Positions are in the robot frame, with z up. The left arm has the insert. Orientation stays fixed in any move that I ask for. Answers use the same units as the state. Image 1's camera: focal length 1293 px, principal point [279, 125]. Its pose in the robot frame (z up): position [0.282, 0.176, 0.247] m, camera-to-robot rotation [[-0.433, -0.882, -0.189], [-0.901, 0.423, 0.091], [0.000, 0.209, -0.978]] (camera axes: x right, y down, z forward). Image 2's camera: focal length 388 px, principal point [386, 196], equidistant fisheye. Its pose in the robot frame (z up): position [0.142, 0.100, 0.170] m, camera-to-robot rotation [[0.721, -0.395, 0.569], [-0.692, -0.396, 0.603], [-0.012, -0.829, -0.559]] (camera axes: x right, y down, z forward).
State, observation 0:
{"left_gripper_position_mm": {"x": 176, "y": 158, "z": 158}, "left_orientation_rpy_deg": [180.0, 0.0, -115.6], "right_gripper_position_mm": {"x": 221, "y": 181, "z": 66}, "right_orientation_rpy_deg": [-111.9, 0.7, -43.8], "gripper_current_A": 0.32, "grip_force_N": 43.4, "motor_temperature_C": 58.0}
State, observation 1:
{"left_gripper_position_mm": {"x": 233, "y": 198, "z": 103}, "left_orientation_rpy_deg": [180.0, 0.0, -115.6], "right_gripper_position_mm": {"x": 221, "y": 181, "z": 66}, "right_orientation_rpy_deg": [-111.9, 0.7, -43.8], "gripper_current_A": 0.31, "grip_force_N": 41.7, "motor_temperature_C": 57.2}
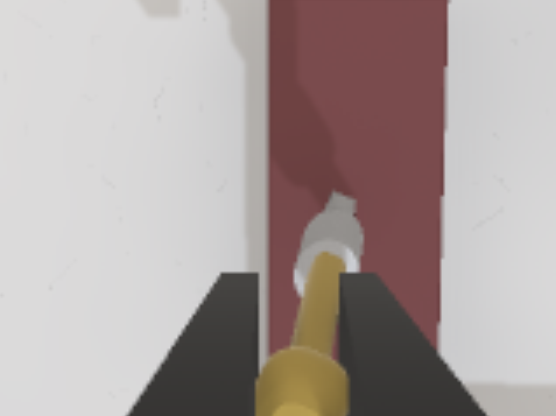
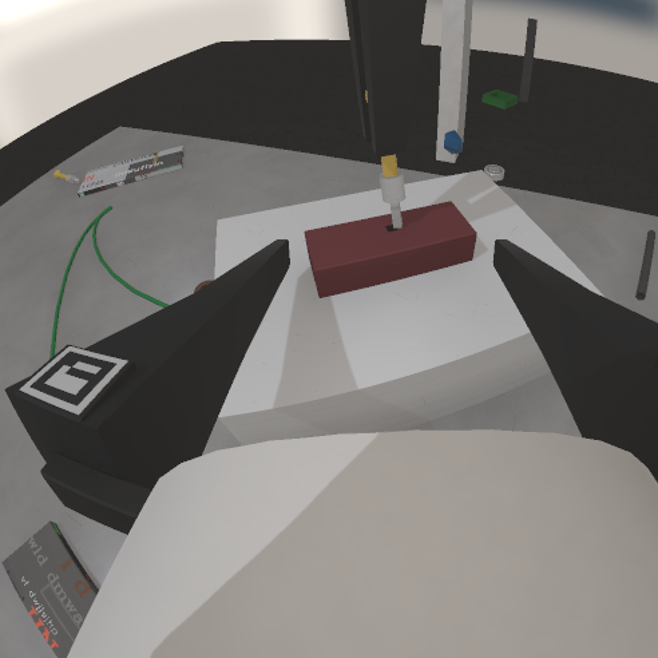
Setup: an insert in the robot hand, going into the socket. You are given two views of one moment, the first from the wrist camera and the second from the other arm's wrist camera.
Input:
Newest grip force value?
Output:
41.7 N

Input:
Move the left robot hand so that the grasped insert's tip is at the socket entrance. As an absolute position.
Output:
{"x": 230, "y": 199, "z": 103}
